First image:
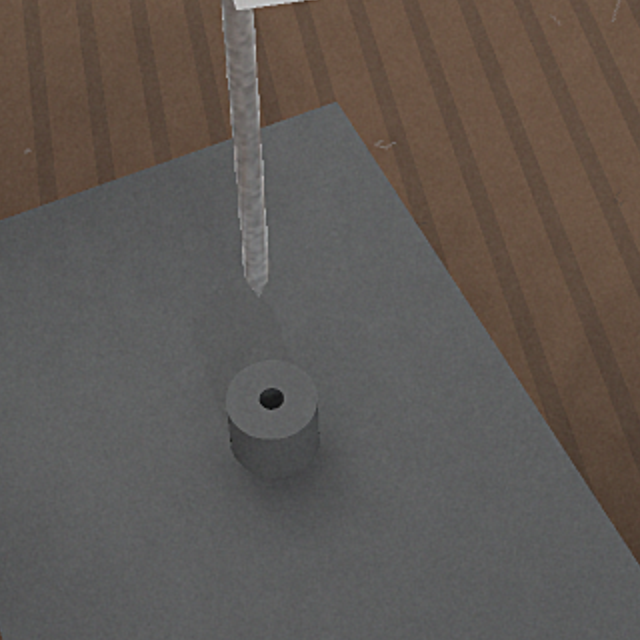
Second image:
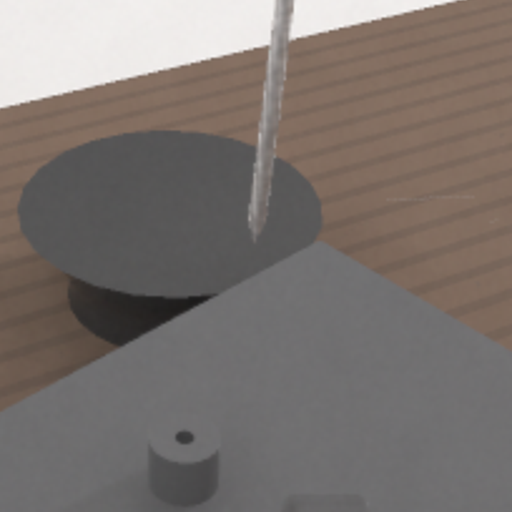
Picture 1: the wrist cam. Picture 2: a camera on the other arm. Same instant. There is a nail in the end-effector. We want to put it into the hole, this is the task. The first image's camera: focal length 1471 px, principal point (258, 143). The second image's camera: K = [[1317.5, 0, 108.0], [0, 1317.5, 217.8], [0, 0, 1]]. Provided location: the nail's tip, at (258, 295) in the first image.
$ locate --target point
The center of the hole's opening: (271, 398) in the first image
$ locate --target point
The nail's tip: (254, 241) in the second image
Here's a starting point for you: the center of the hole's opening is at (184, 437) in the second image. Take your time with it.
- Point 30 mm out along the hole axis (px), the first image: (255, 216)
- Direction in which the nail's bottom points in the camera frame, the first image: [0.04, 0.62, 0.78]
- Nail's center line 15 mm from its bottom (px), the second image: (268, 131)
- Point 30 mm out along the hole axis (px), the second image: (191, 250)
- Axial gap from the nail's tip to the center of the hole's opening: 29 mm
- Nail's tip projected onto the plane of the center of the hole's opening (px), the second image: (242, 423)
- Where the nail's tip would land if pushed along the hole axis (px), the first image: (274, 470)
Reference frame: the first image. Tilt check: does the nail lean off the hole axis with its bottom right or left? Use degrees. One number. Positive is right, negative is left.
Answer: -0.6
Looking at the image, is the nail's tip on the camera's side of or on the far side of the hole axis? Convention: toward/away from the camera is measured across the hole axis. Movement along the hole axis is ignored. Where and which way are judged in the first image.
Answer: Camera's side
